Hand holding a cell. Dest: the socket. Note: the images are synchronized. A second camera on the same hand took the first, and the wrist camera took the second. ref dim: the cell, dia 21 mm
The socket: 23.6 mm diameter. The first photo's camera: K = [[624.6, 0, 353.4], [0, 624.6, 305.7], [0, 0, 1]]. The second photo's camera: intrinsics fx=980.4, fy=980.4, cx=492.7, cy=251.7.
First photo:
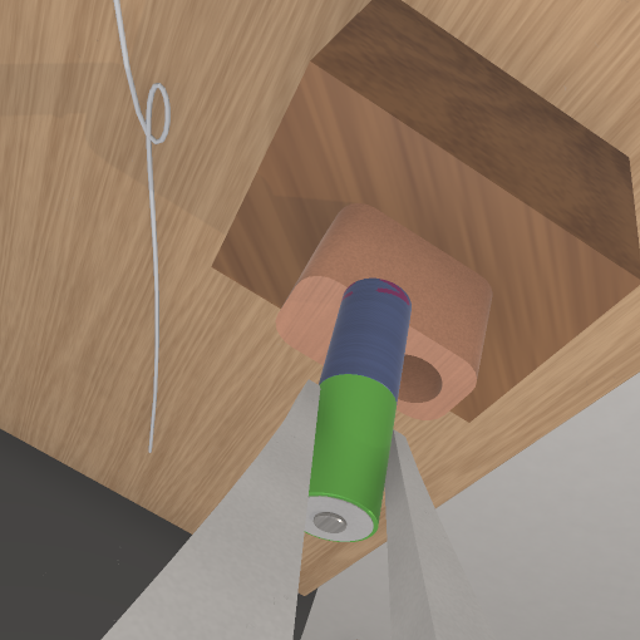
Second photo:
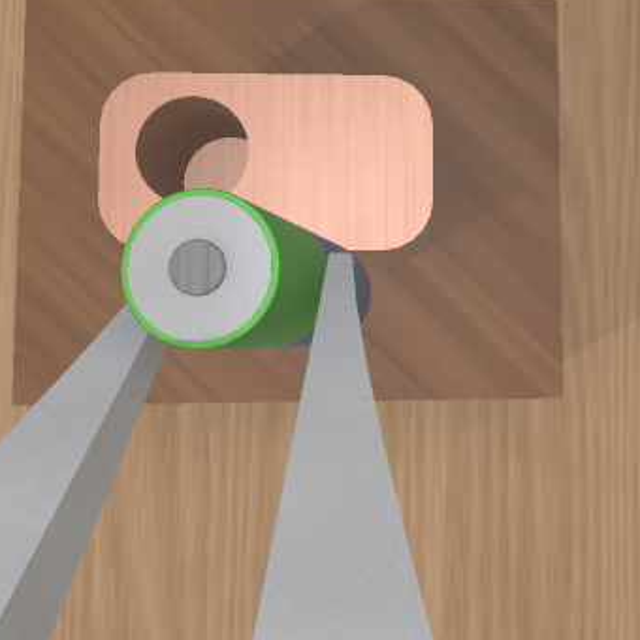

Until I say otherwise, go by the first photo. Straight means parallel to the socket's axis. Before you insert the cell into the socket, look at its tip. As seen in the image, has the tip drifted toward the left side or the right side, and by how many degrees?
The left side, 6.7 degrees
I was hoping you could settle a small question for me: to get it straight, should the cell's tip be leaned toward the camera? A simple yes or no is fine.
No
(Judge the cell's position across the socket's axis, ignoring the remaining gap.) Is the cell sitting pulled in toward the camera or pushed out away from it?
Pulled in toward the camera, 37.7 mm.
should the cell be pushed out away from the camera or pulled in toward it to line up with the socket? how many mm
pushed out away from the camera, 37.7 mm
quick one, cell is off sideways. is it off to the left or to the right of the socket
to the left
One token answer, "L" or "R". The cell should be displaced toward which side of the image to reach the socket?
R
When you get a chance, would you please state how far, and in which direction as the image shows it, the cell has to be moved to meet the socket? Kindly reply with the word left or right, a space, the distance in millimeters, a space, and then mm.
right 17.6 mm
